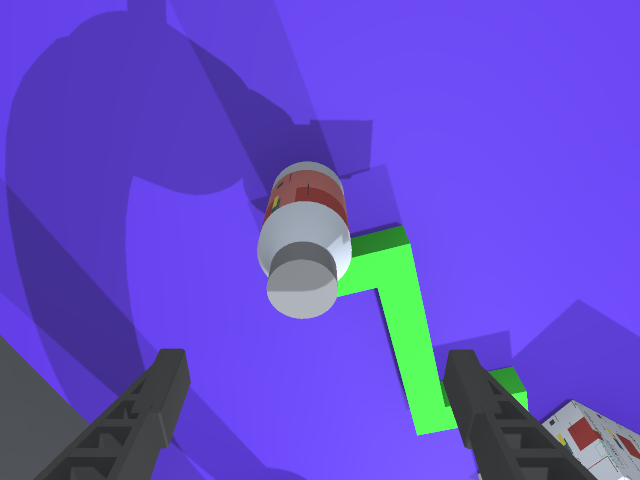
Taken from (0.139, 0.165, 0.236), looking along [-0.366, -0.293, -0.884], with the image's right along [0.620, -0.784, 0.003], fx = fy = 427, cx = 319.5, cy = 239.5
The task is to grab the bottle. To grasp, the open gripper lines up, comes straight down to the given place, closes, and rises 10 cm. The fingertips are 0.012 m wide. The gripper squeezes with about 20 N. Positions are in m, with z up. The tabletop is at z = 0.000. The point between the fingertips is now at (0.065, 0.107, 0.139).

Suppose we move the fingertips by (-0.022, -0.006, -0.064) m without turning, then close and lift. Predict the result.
It slips out as the fingers close.

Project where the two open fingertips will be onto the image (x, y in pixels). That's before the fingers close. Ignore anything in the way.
(213, 297) and (383, 297)

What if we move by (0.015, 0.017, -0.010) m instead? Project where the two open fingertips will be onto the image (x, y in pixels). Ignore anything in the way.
(173, 285) and (432, 286)

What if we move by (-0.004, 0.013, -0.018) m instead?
(163, 315) and (395, 316)
